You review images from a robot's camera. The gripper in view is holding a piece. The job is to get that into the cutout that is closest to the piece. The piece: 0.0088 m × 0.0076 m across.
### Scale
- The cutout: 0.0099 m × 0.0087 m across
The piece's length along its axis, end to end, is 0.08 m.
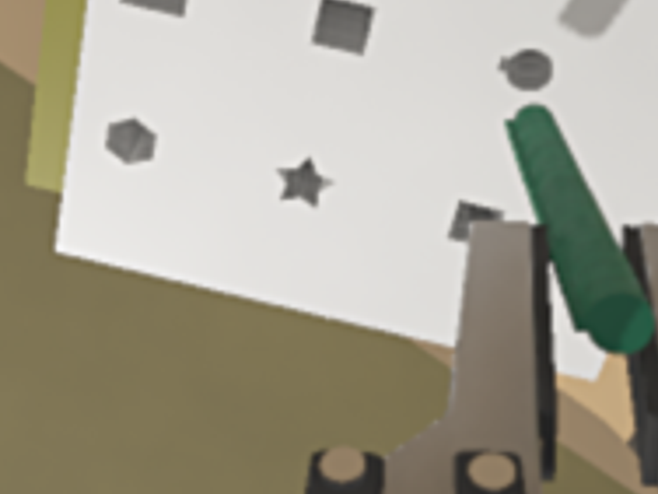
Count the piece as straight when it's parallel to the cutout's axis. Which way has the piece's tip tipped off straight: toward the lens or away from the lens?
Away from the lens, by 12°.
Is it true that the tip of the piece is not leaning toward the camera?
Yes
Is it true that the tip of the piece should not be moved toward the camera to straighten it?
No
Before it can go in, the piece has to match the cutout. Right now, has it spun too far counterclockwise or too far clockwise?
counterclockwise
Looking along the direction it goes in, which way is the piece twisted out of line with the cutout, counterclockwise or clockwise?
It's twisted 16° counterclockwise out of line.
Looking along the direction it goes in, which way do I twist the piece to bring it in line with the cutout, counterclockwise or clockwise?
Twist it 16° clockwise.
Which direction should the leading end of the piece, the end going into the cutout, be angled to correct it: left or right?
right
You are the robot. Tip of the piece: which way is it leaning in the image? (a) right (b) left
b
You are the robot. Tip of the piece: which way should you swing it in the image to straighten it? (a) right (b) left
a
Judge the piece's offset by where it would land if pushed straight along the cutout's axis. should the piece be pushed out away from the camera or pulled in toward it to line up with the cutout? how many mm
pulled in toward the camera, 5.0 mm
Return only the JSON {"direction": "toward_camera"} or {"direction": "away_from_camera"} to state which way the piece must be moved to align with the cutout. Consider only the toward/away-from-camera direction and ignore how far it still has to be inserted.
{"direction": "toward_camera"}
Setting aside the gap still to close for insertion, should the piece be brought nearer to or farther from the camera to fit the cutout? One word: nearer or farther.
nearer
